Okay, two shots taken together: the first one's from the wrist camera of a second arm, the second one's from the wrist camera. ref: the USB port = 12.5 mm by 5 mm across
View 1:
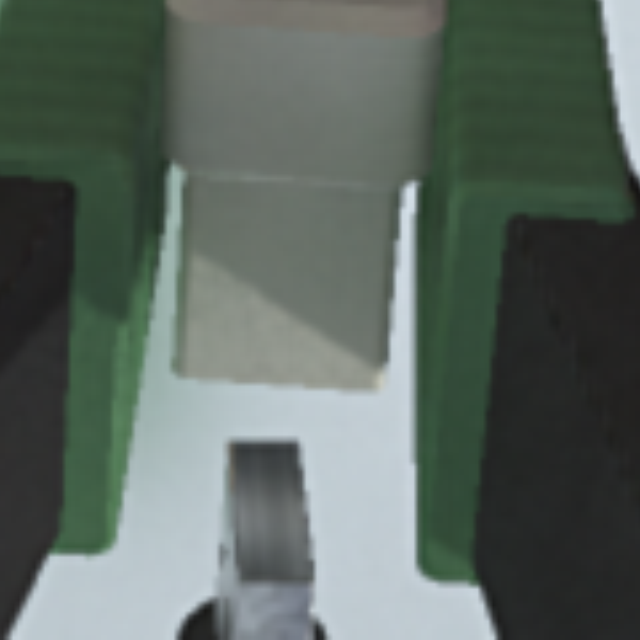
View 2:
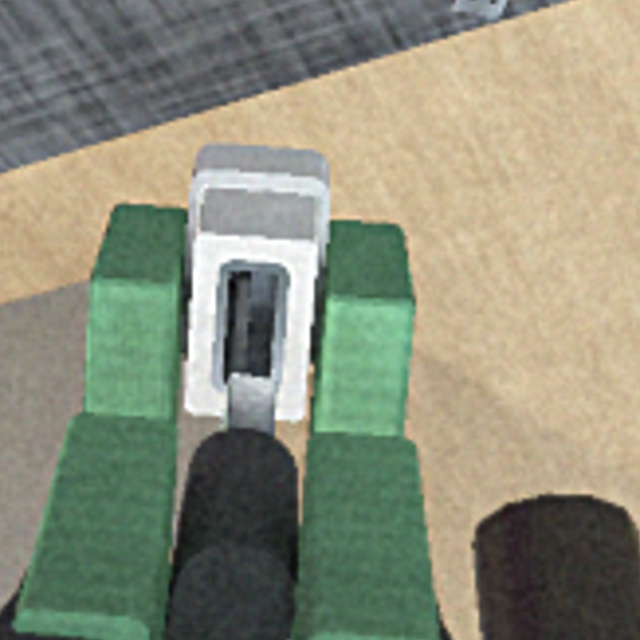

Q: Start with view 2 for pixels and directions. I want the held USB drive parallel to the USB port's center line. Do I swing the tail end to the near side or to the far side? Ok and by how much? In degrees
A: 0°
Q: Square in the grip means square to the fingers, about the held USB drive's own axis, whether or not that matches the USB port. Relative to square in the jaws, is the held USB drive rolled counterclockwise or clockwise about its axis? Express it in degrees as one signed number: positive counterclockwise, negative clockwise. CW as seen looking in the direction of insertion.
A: -7
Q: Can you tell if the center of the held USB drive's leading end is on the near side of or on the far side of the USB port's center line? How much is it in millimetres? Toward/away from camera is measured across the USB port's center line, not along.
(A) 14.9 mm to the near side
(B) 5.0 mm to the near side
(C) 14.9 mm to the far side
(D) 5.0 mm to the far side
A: D
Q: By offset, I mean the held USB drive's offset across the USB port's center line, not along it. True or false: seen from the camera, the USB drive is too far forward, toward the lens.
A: False
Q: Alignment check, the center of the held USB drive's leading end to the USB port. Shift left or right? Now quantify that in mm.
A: 0.0 mm
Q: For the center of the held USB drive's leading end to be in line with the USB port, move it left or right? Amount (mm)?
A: 0.0 mm
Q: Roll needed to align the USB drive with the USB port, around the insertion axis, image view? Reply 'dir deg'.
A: ccw 7
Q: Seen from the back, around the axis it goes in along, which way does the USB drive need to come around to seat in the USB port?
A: Counterclockwise
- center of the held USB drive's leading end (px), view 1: [270, 505]
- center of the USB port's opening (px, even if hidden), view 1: [285, 278]
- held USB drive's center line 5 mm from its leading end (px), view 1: [264, 577]
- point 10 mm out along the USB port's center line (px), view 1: [275, 422]
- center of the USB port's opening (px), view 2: [250, 328]
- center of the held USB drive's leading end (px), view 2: [241, 432]
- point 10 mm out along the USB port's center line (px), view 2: [246, 375]
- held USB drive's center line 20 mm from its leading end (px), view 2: [233, 551]
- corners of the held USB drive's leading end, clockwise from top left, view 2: [230, 370], [277, 379], [253, 492], [207, 483]
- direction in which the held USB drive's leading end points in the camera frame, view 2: [0.03, -0.24, 0.97]
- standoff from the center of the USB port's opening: 11.8 mm
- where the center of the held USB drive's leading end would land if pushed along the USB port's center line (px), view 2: [246, 373]
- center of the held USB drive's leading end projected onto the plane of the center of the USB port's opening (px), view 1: [282, 330]
